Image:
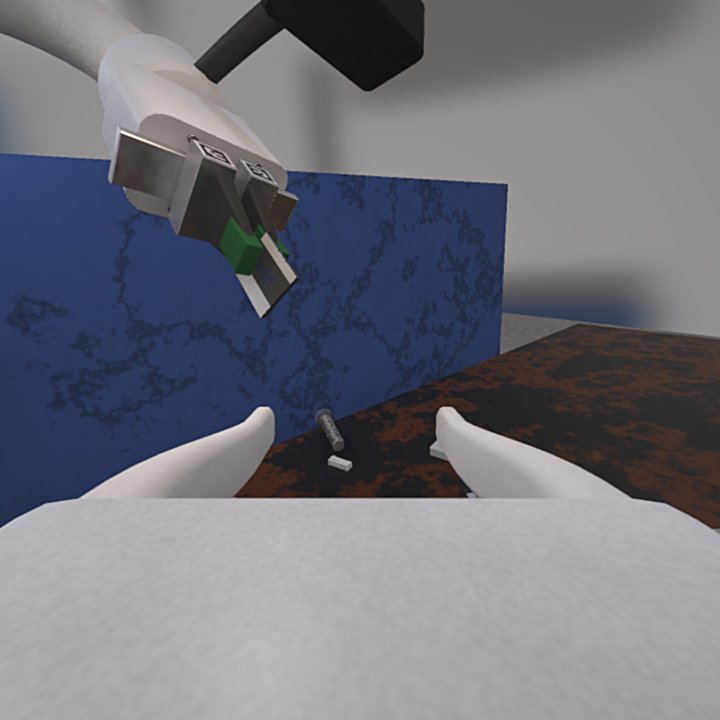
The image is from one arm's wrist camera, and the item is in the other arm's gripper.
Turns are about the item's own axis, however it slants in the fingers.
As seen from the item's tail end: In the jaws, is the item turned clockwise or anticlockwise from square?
Anticlockwise
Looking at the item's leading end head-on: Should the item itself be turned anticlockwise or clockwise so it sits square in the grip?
Anticlockwise
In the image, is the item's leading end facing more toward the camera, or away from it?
Toward
